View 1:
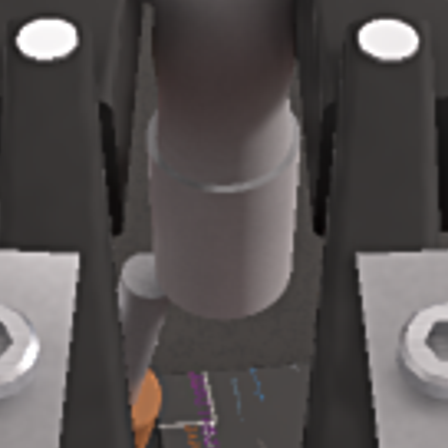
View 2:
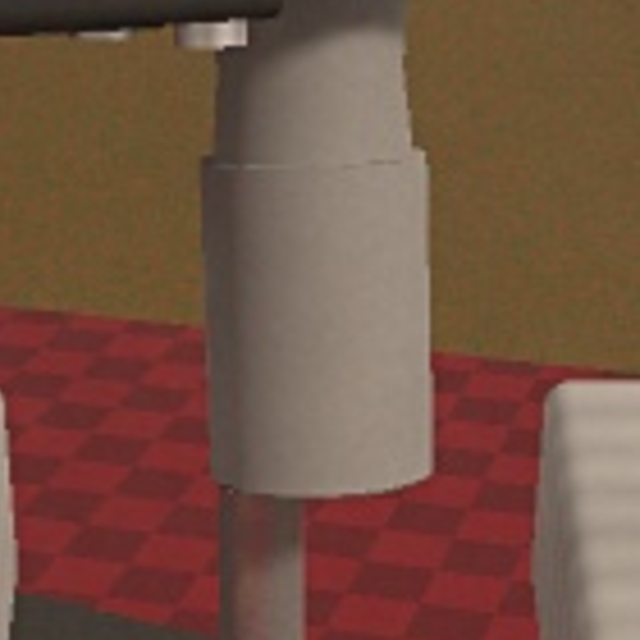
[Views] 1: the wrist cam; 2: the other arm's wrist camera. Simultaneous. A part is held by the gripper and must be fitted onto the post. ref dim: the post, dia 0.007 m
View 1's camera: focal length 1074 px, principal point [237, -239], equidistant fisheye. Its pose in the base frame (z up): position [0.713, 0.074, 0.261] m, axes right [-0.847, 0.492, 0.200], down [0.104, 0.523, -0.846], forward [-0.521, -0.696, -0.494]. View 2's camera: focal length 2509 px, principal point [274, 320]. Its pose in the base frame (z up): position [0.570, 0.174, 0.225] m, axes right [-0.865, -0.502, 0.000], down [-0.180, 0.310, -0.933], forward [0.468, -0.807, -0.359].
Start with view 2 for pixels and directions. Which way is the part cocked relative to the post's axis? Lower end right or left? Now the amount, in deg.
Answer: 2 deg right
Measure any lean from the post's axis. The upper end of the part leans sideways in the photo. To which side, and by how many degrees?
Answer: Left, 2°
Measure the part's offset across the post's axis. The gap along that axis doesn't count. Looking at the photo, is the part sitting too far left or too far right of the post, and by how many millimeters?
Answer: Too far right, 4.8 mm
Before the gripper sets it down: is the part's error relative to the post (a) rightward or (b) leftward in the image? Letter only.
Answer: a
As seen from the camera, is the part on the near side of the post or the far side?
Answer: near
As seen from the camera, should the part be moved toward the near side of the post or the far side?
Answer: far
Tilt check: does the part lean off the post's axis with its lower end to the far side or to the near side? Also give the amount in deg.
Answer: 12 deg to the near side
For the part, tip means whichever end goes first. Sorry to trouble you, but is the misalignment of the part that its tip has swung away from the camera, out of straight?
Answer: No
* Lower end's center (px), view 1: [223, 266]
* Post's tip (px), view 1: [148, 275]
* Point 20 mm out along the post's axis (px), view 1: [173, 185]
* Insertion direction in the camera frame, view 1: [-0.20, 0.85, 0.49]
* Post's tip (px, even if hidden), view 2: [260, 476]
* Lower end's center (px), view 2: [321, 473]
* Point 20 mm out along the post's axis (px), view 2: [260, 242]
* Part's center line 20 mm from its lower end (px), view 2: [314, 216]
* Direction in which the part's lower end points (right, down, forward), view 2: [0.03, 0.99, 0.17]
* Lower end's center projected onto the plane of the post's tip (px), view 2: [321, 517]
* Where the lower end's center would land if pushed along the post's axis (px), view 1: [217, 281]
